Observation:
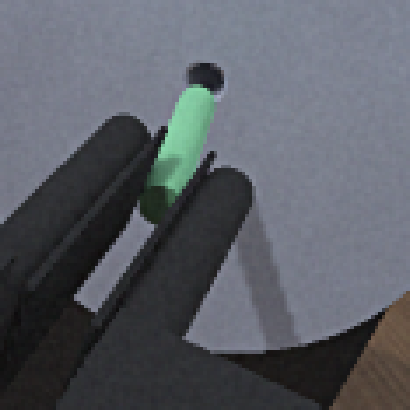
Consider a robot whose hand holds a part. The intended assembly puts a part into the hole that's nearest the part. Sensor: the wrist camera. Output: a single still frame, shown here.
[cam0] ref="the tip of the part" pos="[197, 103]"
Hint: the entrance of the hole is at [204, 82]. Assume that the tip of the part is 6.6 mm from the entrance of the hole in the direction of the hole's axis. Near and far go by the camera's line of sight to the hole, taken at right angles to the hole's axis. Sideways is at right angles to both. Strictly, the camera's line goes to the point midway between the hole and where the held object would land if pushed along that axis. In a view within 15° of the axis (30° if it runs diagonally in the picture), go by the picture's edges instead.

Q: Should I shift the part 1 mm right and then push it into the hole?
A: Not yet. That move goes the wrong way. Swing the part's tail end 4 deg left, pivoting on its tip. Shift the part 1 mm left. Then push it straight in.
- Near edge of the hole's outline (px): [213, 67]
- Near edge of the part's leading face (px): [206, 88]
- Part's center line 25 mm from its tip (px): [164, 195]
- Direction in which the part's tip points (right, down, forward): [-0.07, -0.43, 0.90]
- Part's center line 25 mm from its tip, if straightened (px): [148, 186]
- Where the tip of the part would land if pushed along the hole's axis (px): [208, 86]
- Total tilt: 4 deg
